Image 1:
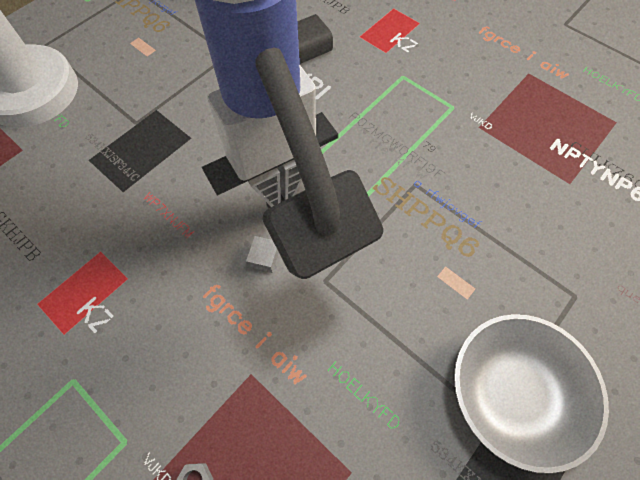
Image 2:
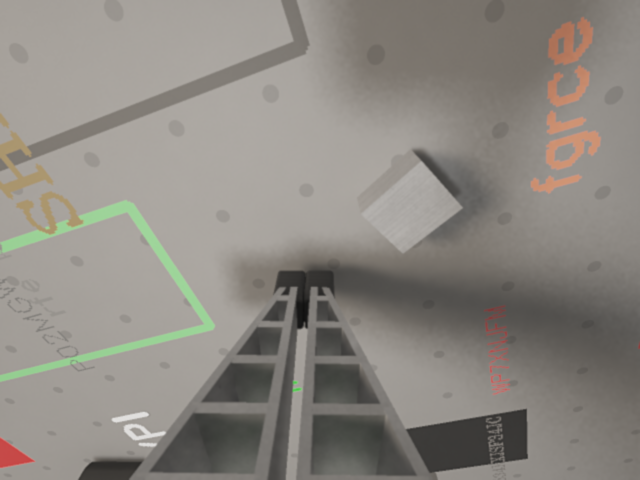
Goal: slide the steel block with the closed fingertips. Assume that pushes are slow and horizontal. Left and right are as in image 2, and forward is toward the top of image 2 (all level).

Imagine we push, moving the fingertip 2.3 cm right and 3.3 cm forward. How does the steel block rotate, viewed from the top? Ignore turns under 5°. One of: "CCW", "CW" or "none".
CW

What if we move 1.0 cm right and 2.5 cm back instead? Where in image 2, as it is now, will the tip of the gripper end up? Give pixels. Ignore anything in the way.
[331, 333]

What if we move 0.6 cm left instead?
[290, 284]
